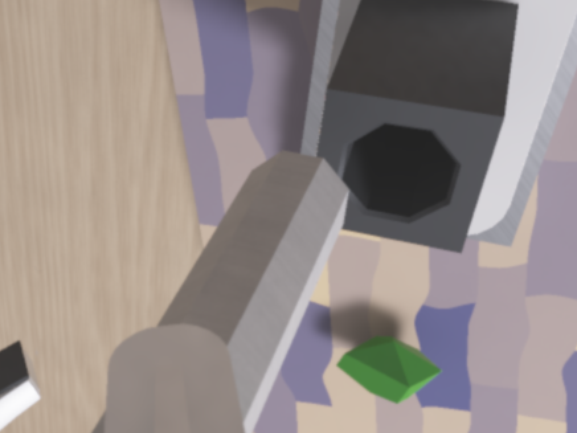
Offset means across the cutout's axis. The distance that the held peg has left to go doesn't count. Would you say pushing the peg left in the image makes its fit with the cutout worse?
Yes
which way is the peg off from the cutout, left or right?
left
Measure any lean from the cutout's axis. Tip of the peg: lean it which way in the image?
Left
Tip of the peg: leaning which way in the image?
Right
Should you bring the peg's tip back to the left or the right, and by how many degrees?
The left, 4°
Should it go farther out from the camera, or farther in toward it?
Farther out from the camera, 3.4 mm.
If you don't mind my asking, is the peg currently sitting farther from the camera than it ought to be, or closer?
closer
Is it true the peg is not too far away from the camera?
Yes
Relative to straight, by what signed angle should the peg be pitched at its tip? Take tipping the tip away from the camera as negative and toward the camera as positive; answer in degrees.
+4°
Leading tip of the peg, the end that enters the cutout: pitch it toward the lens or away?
Toward the lens
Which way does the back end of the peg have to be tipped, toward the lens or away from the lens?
Away from the lens
